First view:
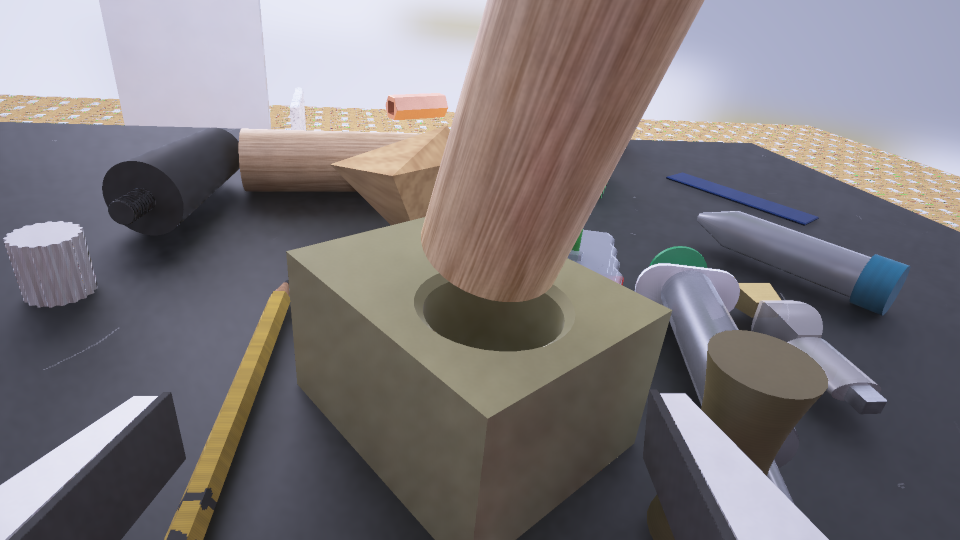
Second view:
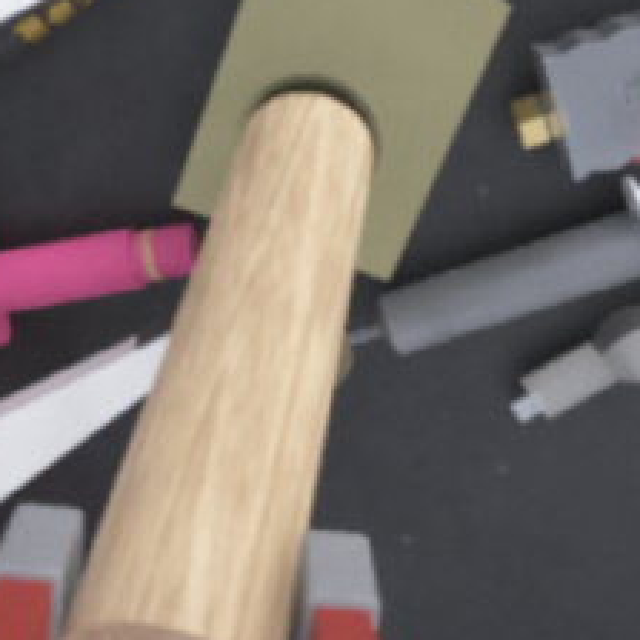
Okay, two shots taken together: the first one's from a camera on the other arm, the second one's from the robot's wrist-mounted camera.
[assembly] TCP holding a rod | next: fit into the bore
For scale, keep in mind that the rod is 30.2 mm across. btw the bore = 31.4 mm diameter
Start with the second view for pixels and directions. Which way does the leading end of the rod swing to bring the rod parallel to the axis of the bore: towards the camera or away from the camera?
away
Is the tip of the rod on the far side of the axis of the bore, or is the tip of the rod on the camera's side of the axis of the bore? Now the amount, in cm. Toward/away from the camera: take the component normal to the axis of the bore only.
camera's side, 0.2 cm
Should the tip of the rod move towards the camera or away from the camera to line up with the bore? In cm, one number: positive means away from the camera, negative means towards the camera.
0.2
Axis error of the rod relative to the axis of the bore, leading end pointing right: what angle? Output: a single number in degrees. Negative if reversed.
7
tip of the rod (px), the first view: [490, 248]
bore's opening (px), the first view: [494, 303]
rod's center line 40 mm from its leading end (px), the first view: [561, 72]
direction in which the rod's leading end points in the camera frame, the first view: [-0.29, 0.71, 0.65]
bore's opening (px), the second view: [306, 146]
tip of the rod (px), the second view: [307, 151]
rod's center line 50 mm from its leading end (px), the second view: [268, 294]
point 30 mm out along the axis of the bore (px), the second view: [304, 185]
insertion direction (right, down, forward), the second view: [0.06, -0.38, 0.92]
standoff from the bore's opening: 1.2 cm
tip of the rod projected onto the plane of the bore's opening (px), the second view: [307, 137]
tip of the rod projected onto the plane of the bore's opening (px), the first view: [485, 299]
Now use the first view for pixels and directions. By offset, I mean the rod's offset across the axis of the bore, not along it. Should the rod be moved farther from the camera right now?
No
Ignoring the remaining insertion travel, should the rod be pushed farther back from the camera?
No.
